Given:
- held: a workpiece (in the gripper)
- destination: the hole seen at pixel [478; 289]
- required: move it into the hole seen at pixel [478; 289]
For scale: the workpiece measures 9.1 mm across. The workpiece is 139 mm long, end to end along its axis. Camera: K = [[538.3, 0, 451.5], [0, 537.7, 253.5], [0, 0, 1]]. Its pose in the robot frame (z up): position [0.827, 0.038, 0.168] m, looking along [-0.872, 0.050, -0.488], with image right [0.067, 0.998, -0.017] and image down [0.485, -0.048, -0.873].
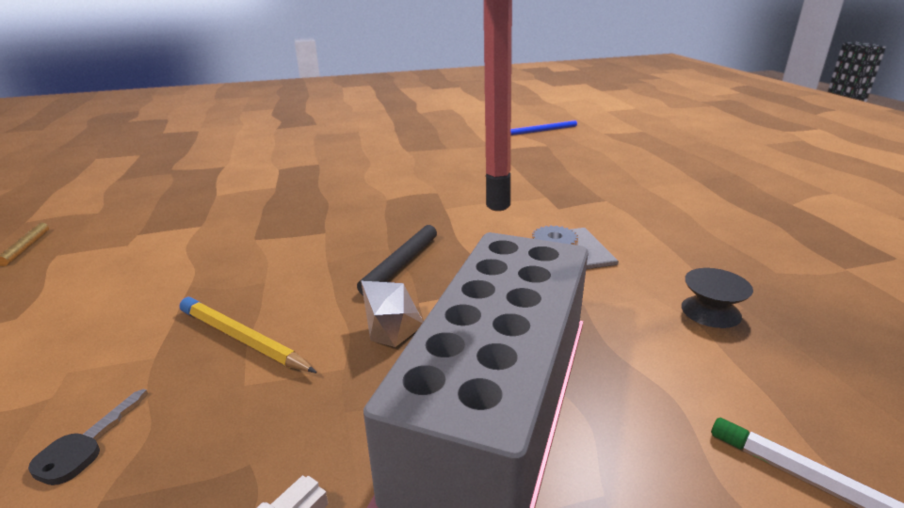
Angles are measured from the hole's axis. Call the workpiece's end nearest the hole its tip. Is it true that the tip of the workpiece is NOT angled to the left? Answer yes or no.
yes

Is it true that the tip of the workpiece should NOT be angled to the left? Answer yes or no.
no

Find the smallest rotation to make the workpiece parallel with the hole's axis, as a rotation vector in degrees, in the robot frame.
[-2, -1, 0]

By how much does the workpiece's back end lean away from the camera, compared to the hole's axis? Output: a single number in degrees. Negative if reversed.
-1

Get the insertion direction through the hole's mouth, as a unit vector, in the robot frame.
[0.00, 0.00, -1.00]

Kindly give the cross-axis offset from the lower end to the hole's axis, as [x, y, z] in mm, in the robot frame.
[-2.9, -6.9, 0.0]

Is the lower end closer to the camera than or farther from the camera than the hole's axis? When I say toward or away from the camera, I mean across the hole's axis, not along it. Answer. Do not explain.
closer

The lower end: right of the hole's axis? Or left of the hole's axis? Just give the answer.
right

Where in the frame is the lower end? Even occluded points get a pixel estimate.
(498, 207)

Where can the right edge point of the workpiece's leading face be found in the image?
(507, 206)

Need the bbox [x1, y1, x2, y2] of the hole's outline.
[461, 280, 495, 298]

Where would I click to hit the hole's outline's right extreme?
(495, 289)

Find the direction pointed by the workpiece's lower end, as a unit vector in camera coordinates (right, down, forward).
[0.05, 0.86, 0.50]

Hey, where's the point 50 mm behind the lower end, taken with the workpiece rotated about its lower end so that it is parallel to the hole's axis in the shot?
(502, 67)

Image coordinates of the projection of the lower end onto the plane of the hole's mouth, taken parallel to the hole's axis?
(496, 292)
